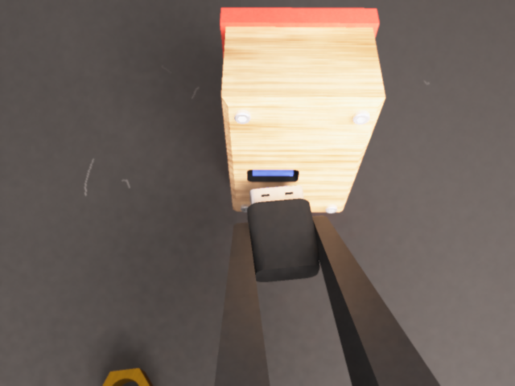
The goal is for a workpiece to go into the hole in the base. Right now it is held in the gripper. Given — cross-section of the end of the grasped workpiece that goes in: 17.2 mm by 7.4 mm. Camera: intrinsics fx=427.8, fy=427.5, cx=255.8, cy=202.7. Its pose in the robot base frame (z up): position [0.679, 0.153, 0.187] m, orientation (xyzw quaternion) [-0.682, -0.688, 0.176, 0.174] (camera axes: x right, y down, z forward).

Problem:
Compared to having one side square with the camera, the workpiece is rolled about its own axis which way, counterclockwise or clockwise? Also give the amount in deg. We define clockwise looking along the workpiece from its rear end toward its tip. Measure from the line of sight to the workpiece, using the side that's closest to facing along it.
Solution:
Clockwise, 6 degrees
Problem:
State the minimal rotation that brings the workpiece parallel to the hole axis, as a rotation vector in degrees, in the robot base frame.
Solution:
[0, 0, -6]
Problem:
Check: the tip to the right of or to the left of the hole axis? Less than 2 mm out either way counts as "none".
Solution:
none
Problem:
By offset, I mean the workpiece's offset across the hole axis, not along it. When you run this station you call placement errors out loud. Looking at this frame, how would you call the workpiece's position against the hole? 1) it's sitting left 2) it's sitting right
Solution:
2
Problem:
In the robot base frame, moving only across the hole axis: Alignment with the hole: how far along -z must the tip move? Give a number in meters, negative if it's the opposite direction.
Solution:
0.0013
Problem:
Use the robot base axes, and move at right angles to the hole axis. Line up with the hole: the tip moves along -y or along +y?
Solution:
-y
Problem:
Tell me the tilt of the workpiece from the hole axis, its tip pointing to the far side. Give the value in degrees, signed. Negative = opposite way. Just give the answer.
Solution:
0
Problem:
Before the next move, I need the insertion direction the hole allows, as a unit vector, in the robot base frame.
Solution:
[-1.00, 0.00, 0.00]
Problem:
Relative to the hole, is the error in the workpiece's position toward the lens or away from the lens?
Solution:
Toward the lens
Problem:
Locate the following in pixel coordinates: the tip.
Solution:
(275, 192)
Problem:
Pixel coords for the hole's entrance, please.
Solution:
(272, 176)
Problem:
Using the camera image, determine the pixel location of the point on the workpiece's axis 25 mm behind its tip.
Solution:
(285, 264)
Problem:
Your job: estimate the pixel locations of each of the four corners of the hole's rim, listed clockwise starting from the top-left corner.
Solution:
(246, 169), (299, 169), (297, 182), (247, 181)
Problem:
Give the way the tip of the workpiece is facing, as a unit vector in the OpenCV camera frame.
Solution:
[-0.10, -0.87, 0.48]
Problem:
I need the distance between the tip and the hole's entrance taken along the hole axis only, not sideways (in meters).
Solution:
0.0072 m
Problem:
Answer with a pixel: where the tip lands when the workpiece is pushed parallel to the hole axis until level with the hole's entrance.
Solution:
(275, 173)
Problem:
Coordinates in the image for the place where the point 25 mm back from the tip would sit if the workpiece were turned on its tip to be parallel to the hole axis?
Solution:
(276, 264)
